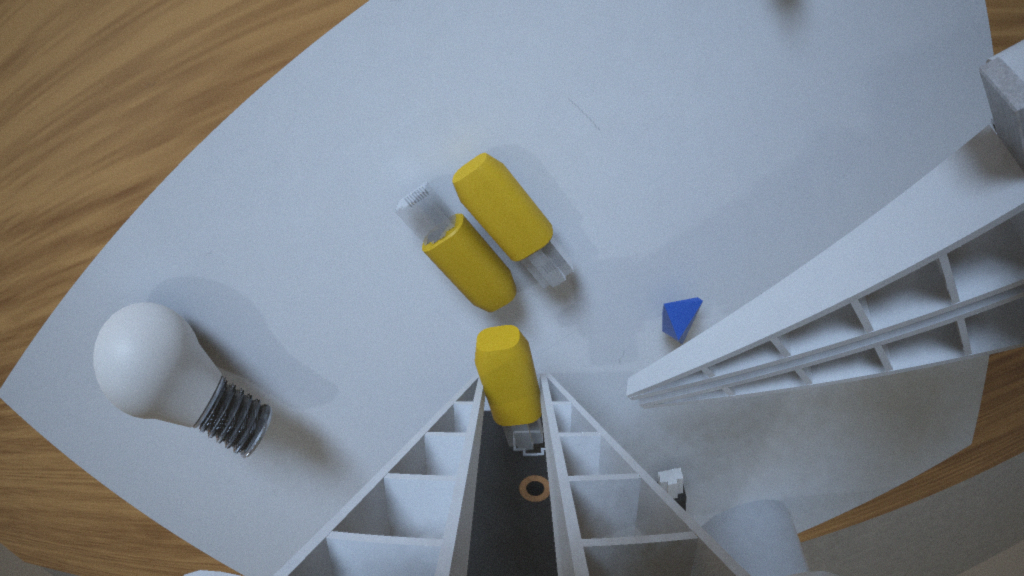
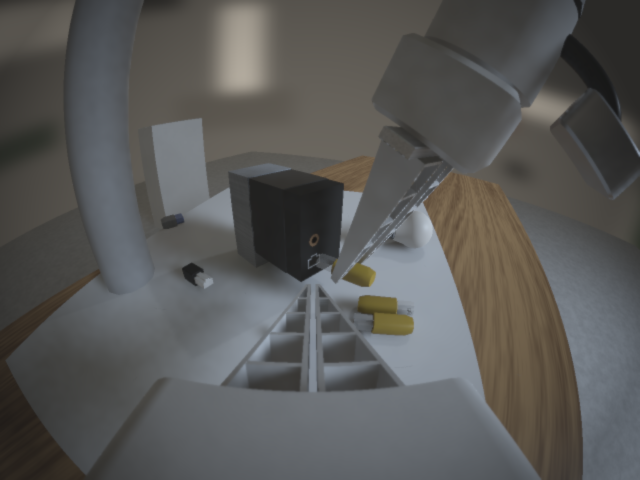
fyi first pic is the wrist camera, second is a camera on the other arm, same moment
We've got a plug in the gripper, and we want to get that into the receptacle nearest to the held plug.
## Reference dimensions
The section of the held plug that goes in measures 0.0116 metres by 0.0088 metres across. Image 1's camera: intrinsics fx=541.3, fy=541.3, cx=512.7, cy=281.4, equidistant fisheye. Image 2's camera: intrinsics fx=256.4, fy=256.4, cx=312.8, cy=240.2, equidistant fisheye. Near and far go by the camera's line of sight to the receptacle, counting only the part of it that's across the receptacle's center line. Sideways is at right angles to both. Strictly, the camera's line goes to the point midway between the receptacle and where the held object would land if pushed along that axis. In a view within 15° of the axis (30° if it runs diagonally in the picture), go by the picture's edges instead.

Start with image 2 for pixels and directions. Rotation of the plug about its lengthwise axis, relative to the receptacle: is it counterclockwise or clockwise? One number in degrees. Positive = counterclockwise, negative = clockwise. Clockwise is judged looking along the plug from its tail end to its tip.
-1

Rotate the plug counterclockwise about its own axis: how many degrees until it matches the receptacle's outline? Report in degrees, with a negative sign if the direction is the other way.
1

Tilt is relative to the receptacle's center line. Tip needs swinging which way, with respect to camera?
Away from the camera.

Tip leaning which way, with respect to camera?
Toward the camera.

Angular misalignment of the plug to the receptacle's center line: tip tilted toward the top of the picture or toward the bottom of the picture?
down

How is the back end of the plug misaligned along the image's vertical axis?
Tilted up
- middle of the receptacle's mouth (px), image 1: [532, 440]
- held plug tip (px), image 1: [526, 437]
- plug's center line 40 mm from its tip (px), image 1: [502, 355]
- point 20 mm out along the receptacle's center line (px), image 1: [534, 403]
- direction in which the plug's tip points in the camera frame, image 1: [0.19, 0.79, 0.58]
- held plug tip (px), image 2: [320, 260]
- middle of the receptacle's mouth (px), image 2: [313, 261]
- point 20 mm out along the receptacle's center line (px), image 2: [331, 271]
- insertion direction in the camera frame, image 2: [-0.70, -0.35, 0.62]
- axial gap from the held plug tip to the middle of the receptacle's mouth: 5 mm
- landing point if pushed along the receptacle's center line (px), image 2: [316, 257]
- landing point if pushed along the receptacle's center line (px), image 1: [525, 446]
